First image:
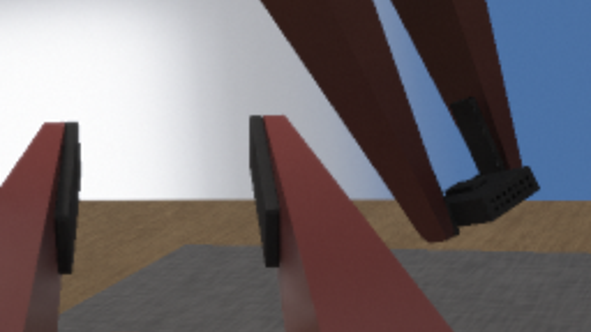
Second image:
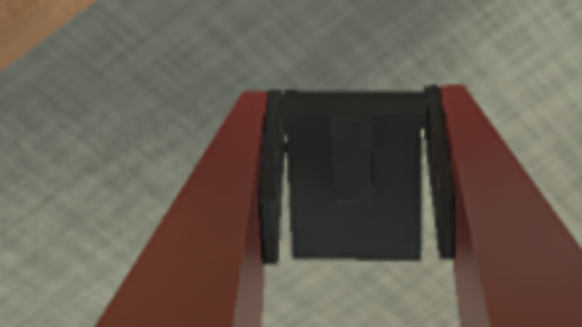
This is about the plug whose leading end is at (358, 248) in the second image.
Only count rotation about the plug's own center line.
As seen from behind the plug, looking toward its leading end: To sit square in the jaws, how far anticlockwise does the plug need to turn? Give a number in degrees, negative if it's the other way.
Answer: 5
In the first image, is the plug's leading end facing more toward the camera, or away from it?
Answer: toward
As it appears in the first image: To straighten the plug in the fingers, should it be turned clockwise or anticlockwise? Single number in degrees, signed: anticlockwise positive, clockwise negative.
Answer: -5
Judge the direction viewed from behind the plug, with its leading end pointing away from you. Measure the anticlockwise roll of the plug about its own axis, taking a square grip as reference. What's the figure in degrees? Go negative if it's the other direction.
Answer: -5
